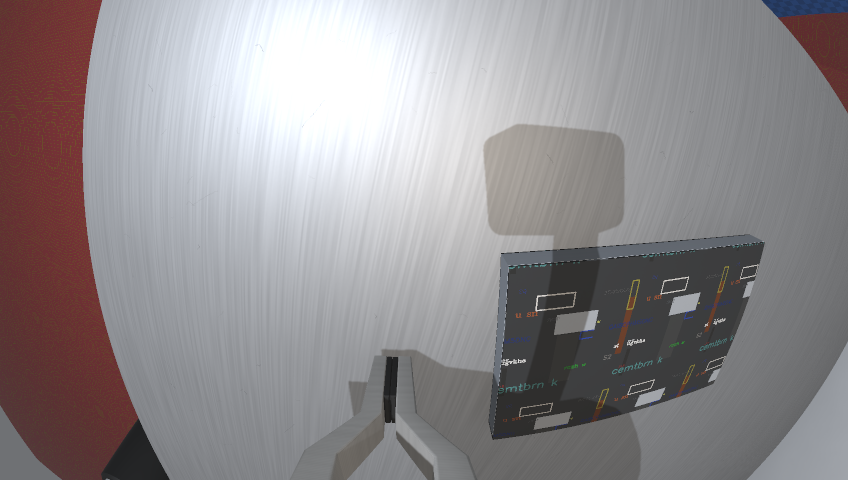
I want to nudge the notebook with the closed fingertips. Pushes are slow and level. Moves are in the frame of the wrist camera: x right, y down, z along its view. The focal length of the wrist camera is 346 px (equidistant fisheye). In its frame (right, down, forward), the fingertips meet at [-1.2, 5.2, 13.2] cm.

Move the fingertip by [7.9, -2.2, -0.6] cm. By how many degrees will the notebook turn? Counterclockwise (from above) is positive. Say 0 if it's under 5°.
-11
